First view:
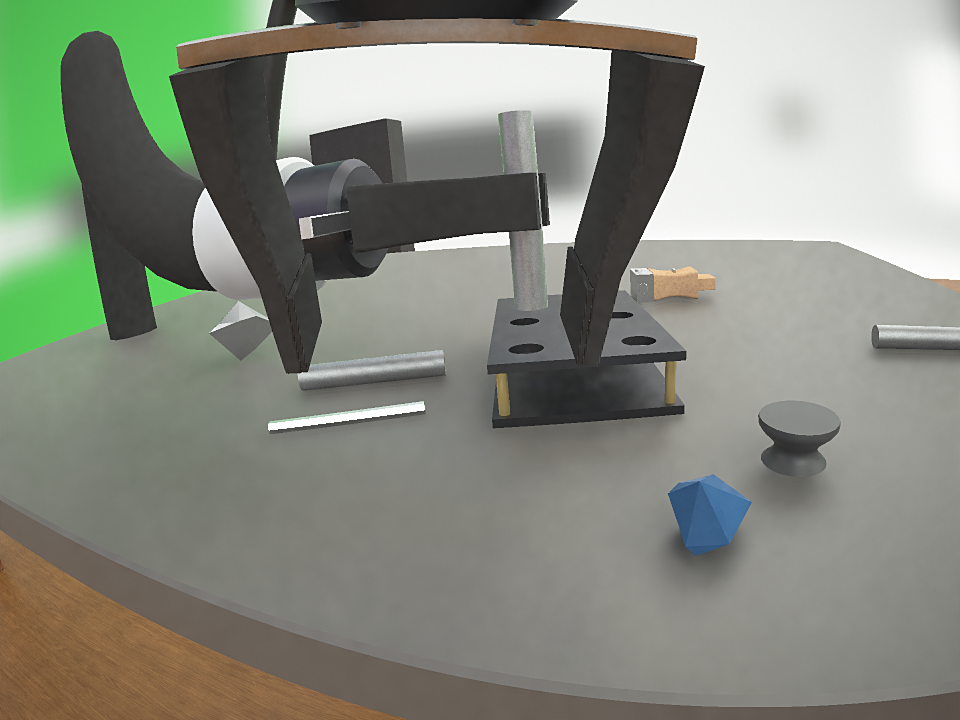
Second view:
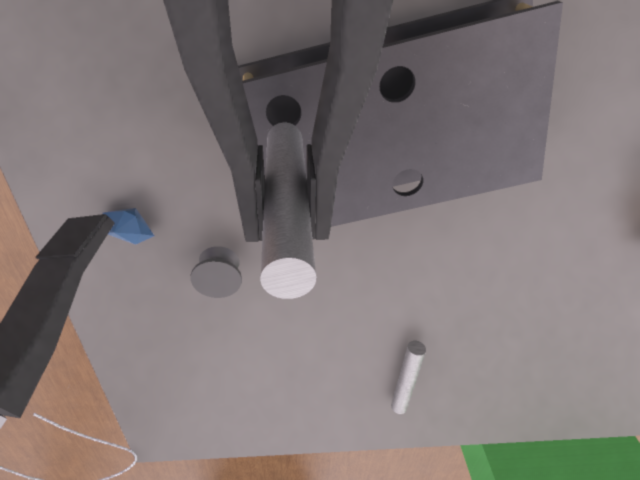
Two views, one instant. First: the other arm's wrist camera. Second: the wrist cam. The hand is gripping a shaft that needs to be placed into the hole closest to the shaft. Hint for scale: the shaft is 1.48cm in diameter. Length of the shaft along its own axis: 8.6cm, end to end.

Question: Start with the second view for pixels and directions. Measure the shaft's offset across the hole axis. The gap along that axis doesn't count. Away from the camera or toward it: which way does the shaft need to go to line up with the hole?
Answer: toward

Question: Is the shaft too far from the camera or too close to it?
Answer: Too far from the camera, by 3.9 mm.
